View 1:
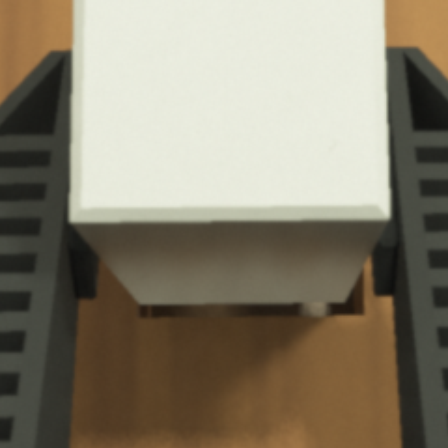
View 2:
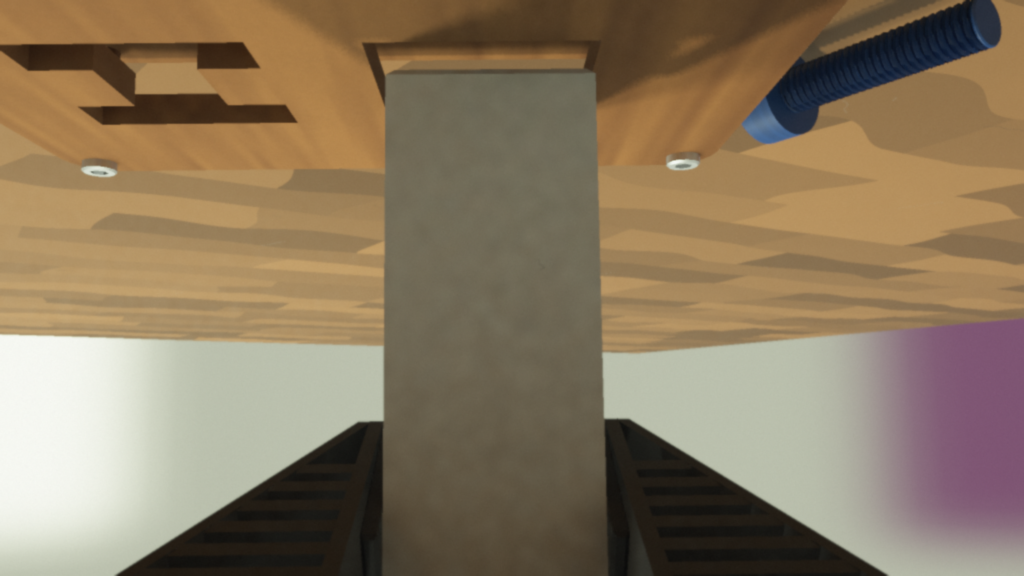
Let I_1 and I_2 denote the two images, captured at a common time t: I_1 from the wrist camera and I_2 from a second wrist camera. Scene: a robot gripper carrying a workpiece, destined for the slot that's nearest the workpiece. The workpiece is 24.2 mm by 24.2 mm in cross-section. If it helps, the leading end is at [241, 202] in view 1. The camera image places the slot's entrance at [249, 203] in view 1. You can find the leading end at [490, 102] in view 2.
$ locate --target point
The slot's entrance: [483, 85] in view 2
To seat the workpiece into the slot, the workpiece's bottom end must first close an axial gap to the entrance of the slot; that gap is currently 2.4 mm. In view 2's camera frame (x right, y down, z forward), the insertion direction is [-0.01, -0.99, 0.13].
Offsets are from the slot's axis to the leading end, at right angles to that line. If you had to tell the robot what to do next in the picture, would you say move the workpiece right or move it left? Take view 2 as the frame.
I'd say move it left.
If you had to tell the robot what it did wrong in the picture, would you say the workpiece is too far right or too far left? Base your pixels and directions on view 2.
I'd say it's too far right.
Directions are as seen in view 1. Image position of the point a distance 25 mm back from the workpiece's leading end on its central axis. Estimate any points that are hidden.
[238, 168]
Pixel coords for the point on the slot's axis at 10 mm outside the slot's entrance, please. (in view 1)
[248, 190]
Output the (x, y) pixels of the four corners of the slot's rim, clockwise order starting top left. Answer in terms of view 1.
[138, 94], [359, 92], [364, 315], [136, 318]
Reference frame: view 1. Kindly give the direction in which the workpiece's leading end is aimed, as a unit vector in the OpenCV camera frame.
[0.00, 0.25, 0.97]
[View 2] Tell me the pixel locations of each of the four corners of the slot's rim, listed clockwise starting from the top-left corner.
[361, 42], [601, 40], [578, 118], [389, 120]
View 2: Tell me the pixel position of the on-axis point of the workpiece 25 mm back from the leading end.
[492, 294]
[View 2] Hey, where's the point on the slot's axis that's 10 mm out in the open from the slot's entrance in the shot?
[484, 160]
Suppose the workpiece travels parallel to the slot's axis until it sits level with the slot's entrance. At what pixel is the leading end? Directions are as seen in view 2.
[490, 84]
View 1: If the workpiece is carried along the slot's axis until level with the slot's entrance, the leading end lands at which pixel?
[241, 205]
